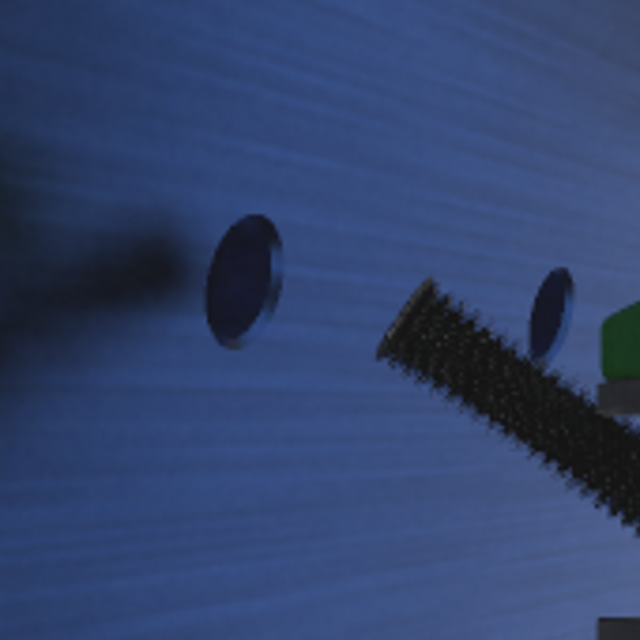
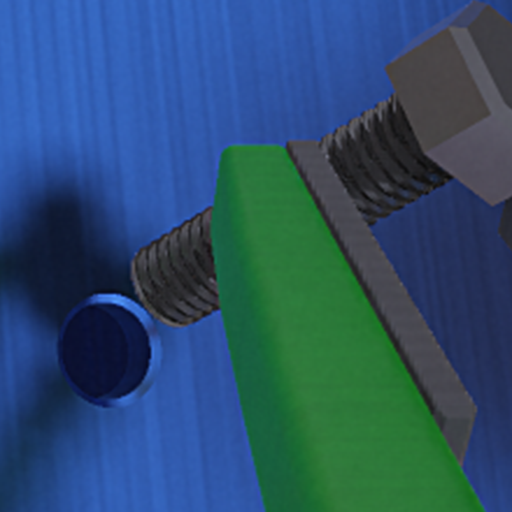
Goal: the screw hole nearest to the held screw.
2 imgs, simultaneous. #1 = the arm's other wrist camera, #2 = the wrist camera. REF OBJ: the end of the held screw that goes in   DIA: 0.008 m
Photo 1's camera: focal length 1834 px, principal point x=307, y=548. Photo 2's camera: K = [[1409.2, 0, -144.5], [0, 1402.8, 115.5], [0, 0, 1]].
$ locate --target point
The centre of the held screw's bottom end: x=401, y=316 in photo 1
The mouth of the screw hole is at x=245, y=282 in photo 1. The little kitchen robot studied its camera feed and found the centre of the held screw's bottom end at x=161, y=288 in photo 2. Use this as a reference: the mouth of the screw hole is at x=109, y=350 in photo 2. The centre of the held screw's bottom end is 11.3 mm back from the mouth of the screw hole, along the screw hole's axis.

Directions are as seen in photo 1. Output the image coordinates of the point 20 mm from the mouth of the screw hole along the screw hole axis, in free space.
x=470, y=333
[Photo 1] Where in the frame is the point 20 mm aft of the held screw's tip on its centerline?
x=615, y=462
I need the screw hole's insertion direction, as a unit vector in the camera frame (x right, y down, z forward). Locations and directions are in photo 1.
[-0.84, -0.26, 0.49]
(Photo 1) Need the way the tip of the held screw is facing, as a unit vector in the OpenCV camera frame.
[-0.82, -0.57, 0.05]
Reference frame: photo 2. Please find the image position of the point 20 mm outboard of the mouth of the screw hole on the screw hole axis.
x=214, y=345
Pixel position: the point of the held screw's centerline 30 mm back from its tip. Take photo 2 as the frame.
x=449, y=120
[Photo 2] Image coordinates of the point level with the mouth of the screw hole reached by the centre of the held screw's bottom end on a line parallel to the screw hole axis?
x=106, y=296
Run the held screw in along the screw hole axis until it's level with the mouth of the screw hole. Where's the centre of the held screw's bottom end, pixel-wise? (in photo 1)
x=280, y=289
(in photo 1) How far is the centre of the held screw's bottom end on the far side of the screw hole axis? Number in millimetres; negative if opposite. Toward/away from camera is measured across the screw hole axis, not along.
5.2
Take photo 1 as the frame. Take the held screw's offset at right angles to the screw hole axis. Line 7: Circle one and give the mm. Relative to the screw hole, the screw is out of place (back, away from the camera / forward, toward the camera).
Back, away from the camera, 5.2 mm
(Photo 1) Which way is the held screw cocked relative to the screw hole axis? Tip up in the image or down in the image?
up
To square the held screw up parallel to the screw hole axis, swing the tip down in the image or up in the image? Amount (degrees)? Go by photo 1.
down, 21°
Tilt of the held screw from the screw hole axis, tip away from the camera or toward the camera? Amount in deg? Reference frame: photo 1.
toward, 23°
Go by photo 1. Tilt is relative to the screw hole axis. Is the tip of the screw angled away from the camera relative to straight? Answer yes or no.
no
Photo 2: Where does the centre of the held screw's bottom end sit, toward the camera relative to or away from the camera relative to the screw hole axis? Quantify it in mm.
away, 0.4 mm
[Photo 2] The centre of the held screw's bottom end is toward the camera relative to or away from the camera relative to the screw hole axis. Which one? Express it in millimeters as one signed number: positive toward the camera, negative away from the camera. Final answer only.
-0.4
